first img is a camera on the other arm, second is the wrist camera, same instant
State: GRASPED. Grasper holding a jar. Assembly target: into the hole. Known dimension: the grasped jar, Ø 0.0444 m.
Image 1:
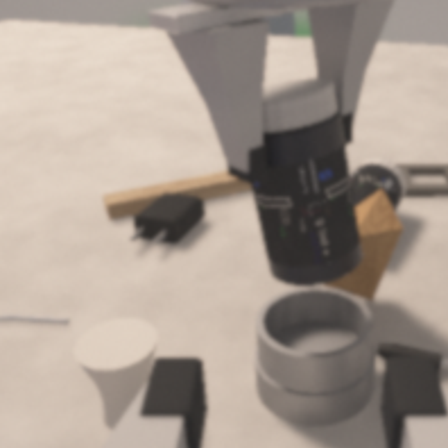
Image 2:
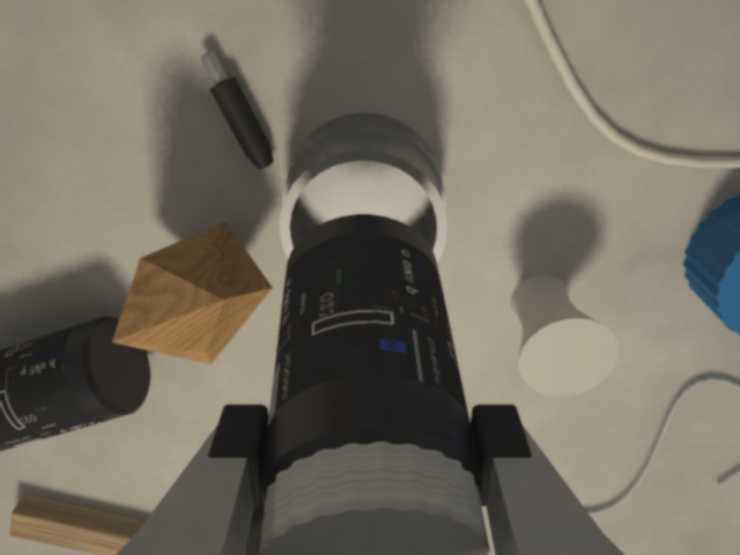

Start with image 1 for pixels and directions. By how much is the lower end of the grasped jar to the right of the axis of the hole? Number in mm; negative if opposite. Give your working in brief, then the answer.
Leading end at (316, 265), hole at (314, 319)
Gap along the axis ≈ 31.9 mm
Pushed straight in, it lands at (317, 320)
Its miss has a component of 3.2 px to the right
Scale that way ≈ 2.02 px/mm
Offset = 3.2 / 2.02 = 1.6 mm
So: +1.6

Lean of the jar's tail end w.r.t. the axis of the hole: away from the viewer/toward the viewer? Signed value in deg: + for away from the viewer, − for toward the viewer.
+6

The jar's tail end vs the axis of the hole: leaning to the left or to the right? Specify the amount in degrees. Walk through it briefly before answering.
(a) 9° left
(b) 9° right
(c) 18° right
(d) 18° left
Leading end at (316, 265)
50 mm back along its center line: (297, 164)
If it were straight, that would be at (315, 166)
The difference has a component of 18.1 px to the left
At about 2.27 px/mm, that's 18.1 / 2.27 = 8.0 mm
Its tail end leans asin(8.0 / 50) = 9° that way, so its leading end points to the right
So: a

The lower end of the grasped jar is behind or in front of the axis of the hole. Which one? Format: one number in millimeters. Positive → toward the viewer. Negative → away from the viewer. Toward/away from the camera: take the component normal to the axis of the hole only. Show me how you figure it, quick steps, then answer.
Image 1: leading end at (316, 265), hole at (314, 319)
Image 2: leading end at (361, 272), hole at (363, 232)
Let g be the gap along the axis, d the offset away from image 1's camera, and s the offset to the right in image 1
s ≈ 1.6 mm
In image 1 it looks 24.9 mm out along the axis: 0.8 g + 0.59 d = 24.9
In image 2 it looks -0.2 mm across the axis (right is positive): -0.71 d - 0.71 s = -0.2
Solving: g = 32.1 mm, d = -1.3 mm
So: +1.3
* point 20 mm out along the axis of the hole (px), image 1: (313, 285)
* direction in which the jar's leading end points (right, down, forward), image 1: [0.18, 0.92, 0.36]
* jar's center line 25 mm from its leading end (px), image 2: (364, 333)
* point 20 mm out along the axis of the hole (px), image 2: (362, 259)
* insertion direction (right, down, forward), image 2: [0.00, -0.50, 0.87]
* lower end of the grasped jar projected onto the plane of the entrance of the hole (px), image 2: (362, 226)

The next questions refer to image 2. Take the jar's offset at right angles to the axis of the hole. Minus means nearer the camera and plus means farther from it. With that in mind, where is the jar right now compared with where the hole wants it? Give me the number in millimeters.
-2.0 mm

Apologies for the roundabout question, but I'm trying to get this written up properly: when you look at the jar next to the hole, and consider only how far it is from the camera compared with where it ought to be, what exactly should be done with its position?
Move it farther from the camera
